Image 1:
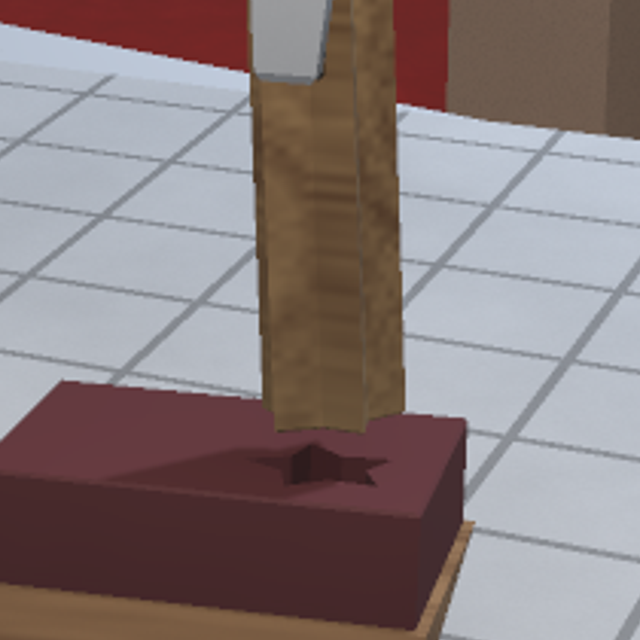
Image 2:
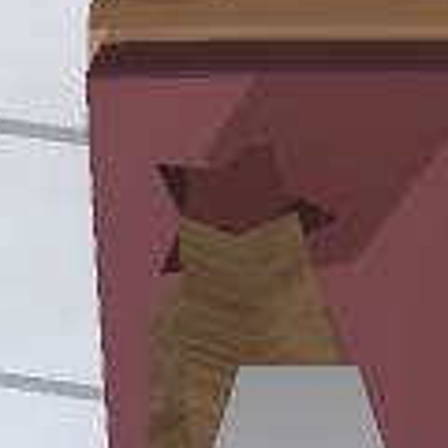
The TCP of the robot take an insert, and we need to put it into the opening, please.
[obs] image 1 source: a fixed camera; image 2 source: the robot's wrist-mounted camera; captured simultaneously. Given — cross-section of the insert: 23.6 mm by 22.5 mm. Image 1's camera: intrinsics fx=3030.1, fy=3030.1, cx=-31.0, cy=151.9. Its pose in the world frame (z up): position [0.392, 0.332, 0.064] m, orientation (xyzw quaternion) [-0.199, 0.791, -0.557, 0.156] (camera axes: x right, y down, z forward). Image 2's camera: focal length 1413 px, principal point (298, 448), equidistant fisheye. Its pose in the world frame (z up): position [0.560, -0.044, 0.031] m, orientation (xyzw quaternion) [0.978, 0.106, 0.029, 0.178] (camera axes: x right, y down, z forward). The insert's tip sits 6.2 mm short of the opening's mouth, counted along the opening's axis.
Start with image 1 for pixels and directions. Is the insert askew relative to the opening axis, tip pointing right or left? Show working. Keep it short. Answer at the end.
Tip at (330, 418)
50 mm back along its center line: (319, 115)
If it were straight, that would be at (342, 116)
The difference has a component of 23.2 px left
At about 6.31 px/mm, that's 23.2 / 6.31 = 3.7 mm
Its back end leans asin(3.7 / 50) = 4° that way, so its tip points right
=> right
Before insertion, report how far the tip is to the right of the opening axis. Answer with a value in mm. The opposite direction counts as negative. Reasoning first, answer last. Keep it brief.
Tip at (330, 418), opening at (321, 466)
Gap along the axis ≈ 6.2 mm
Pushed straight in, it lands at (328, 454)
Its miss has a component of 6.1 px right
Scale that way ≈ 6.22 px/mm
Offset = 6.1 / 6.22 = 1.0 mm
=> 1.0
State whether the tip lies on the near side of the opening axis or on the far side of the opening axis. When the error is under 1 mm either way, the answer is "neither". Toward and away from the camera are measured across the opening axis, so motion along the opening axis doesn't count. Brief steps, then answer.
Image 1: tip at (330, 418), opening at (321, 466)
Image 2: tip at (239, 286), opening at (238, 218)
Let g be the gap along the axis, d the offset away from image 1's camera, and s the offset to the right in image 1
s ≈ 1.0 mm
In image 1 it looks 7.9 mm out along the axis: 0.96 g + 0.29 d = 7.9
In image 2 it looks 8.4 mm out along the axis: 0.34 g + 0.92 d + 0.22 s = 8.4
Solving: g = 6.2 mm, d = 6.6 mm
=> far side
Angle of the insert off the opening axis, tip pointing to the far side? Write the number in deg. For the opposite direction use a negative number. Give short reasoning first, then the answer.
If it were straight, the insert would be seen about 74° from end-on
It's seen about 75° from end-on
Its back end leans 75 - 74 = 1° to the far side, so its tip points to the near side
=> -1
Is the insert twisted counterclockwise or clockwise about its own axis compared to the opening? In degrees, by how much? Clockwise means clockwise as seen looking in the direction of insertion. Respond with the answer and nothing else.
clockwise, 18 degrees
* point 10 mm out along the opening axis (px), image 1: (324, 406)
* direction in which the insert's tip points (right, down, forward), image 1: [0.06, 0.98, 0.17]
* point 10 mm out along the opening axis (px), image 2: (236, 246)
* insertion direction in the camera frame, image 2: [-0.02, -0.48, 0.87]
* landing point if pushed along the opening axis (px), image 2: (240, 268)
